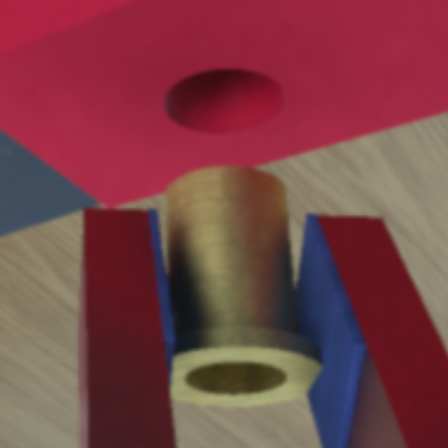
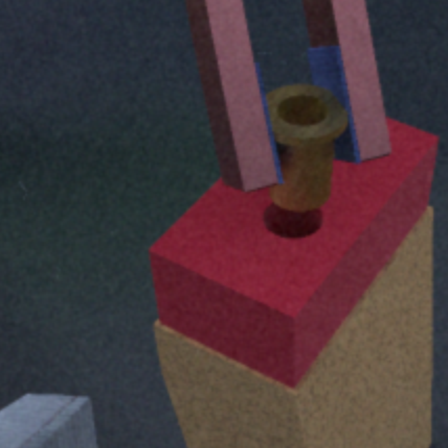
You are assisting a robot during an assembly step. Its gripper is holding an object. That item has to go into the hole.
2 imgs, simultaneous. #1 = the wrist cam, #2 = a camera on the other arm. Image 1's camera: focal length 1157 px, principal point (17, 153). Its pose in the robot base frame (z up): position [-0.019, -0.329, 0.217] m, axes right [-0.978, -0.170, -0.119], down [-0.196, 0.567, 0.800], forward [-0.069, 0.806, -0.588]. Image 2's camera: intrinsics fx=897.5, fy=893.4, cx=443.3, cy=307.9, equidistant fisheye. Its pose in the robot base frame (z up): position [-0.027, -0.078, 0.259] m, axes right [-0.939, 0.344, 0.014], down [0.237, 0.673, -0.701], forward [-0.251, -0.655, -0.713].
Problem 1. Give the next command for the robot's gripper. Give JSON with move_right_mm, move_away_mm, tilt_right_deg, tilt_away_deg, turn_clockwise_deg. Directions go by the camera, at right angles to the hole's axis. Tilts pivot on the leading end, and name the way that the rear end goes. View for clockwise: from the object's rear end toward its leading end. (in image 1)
{"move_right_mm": 0.4, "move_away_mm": -2.8, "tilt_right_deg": 0, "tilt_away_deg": 0, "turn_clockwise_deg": 0}
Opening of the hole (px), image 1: (223, 102)
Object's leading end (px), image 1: (225, 195)
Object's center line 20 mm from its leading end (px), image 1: (234, 369)
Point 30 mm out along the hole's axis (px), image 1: (238, 356)
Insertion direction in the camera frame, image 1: [0.04, -0.86, 0.50]
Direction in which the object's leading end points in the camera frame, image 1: [0.04, -0.86, 0.50]
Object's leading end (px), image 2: (299, 190)
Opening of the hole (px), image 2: (293, 217)
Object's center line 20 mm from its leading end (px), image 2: (302, 114)
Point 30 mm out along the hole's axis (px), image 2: (296, 108)
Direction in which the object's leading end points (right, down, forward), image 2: [-0.13, 0.65, 0.74]
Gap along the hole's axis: 10.4 mm
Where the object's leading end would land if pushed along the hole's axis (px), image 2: (298, 225)
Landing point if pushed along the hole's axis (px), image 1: (221, 115)
